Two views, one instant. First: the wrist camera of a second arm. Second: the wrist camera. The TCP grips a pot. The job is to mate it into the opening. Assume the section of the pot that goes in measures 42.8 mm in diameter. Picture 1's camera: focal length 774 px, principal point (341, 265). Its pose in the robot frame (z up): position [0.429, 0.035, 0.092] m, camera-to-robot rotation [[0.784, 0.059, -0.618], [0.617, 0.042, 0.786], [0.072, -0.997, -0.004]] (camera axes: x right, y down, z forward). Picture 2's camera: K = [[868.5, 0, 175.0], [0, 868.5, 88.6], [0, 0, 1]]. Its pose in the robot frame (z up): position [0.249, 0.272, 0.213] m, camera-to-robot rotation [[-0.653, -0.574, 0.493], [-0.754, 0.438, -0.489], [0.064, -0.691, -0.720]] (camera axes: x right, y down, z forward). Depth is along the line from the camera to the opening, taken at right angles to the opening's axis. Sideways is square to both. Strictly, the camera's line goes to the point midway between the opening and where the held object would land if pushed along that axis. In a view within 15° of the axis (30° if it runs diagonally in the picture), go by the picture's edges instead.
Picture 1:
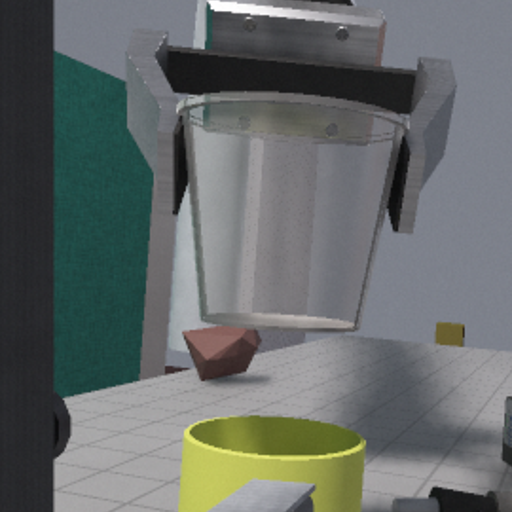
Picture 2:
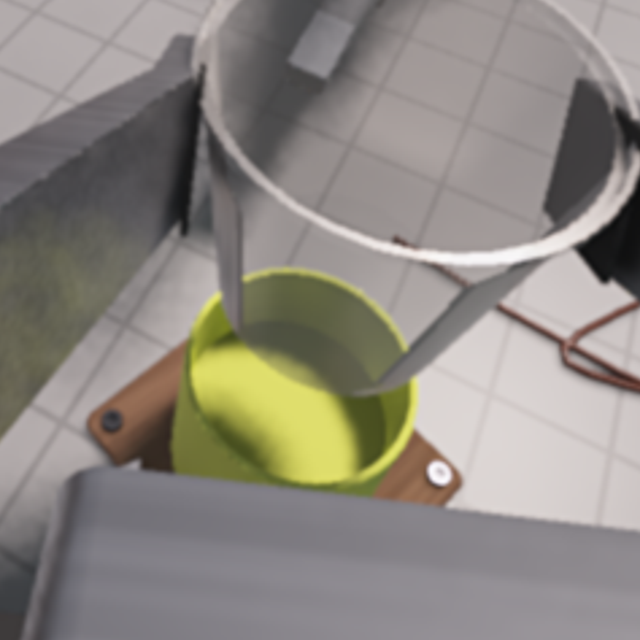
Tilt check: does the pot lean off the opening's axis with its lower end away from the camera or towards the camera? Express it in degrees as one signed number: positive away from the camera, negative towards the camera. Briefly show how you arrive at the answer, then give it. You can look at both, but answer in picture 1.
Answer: If it were straight, the pot would be seen about 85° from end-on
It's seen about 85° from end-on
Its upper end leans 85 - 85 = 0°
=> 0

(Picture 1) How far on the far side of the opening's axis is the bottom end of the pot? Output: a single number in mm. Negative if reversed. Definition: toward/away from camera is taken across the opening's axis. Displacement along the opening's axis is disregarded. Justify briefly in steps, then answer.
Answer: Picture 1: lower end at (280, 323), opening at (275, 434)
Picture 2: lower end at (333, 284), opening at (301, 368)
Let g be the gap along the axis, d the offset away from picture 1's camera, and s the offset to the right in picture 1
s ≈ -0.8 mm
In picture 1 it looks 28.9 mm out along the axis: 0.98 g + 0.22 d = 28.9
In picture 2 it looks 16.1 mm out along the axis: 0.48 g - 0.84 d - 0.26 s = 16.1
Solving: g = 29.9 mm, d = -1.8 mm
=> -1.8
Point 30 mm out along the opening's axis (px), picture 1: (283, 323)
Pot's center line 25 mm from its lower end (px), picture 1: (287, 230)
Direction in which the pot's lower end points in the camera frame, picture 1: [-0.07, 1.00, 0.01]
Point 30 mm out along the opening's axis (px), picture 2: (329, 292)
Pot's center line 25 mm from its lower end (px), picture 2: (363, 203)
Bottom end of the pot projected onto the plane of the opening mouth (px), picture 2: (305, 360)
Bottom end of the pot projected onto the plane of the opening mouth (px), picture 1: (272, 435)
